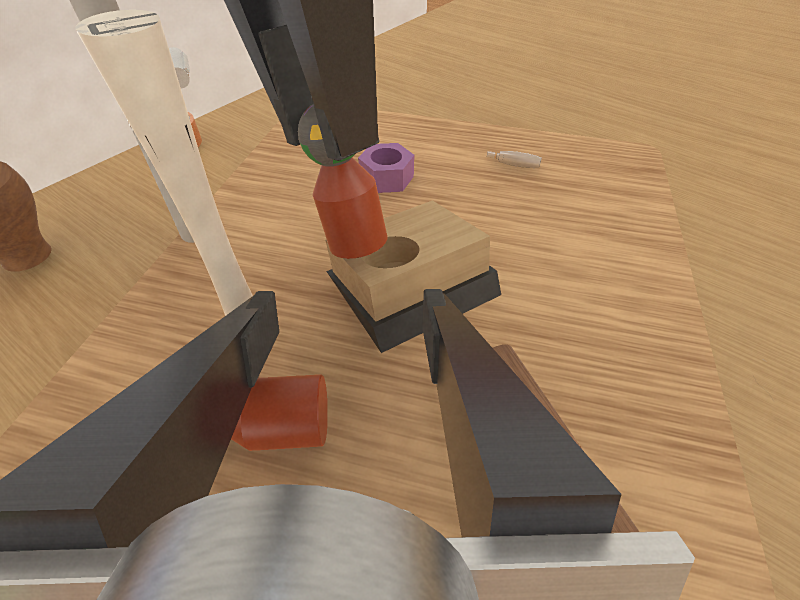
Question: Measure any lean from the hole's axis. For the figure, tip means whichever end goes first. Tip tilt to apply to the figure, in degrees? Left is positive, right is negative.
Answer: +4°
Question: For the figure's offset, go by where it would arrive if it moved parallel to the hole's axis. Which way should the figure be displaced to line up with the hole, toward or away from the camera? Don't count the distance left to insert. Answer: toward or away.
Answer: away
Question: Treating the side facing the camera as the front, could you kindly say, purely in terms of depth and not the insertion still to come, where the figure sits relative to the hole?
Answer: In front of it
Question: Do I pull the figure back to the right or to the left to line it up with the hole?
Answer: right
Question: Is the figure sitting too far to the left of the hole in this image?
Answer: Yes
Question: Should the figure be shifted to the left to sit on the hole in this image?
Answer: No
